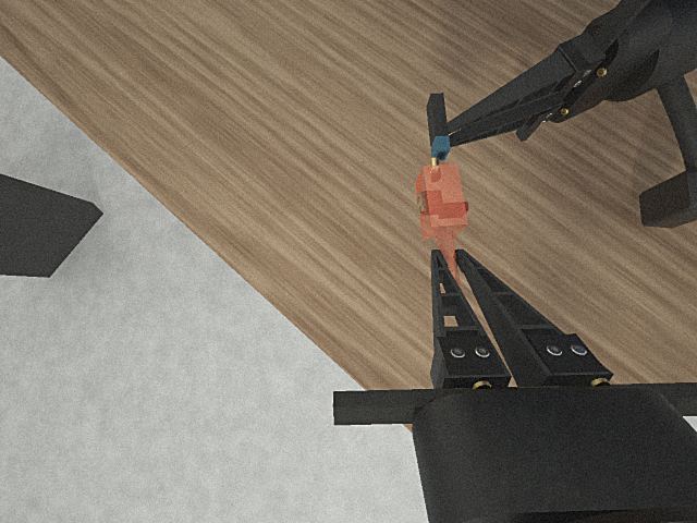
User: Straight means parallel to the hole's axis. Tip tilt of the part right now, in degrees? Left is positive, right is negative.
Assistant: +2.0°
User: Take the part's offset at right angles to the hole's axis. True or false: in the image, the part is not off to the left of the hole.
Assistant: False
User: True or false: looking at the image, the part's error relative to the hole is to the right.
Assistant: False
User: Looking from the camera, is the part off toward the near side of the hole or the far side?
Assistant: Near side
